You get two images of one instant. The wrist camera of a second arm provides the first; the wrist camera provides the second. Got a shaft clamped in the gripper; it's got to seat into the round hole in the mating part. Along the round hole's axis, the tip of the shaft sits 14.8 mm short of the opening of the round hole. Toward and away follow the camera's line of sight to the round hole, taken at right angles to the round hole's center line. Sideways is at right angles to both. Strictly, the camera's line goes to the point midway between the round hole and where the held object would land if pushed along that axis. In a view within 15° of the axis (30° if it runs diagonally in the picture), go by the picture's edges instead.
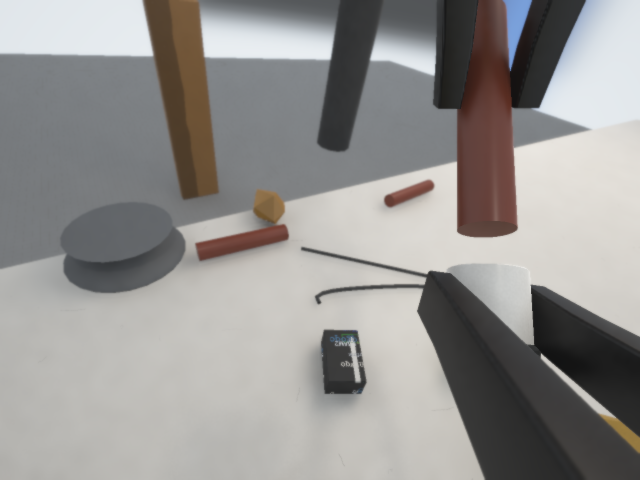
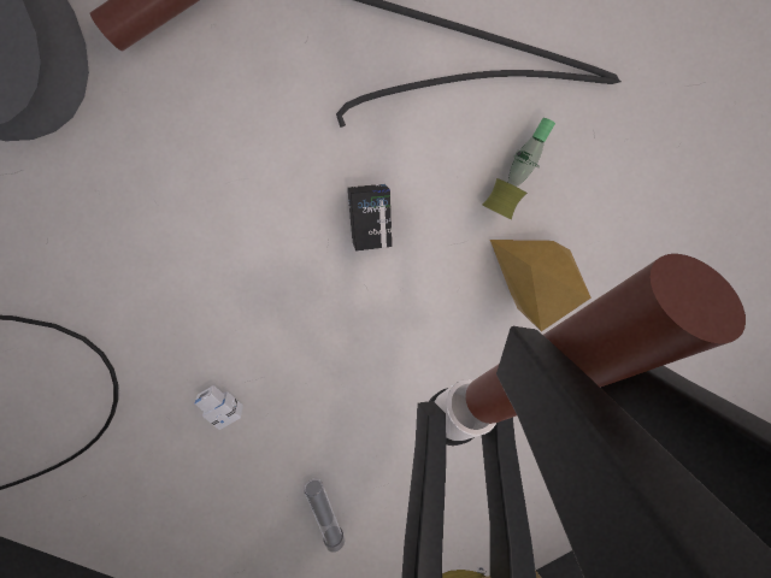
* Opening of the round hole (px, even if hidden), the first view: [485, 270]
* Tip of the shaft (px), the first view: [486, 229]
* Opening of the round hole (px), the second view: [473, 406]
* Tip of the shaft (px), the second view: [487, 399]
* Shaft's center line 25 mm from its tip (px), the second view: [515, 385]
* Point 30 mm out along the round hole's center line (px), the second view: [502, 391]
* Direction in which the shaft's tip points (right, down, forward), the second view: [-0.16, 0.45, 0.88]
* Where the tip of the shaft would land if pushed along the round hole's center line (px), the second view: [473, 406]
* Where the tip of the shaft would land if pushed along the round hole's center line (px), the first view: [487, 270]
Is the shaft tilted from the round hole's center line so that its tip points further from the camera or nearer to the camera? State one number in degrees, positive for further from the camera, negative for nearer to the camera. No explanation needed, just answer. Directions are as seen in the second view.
0
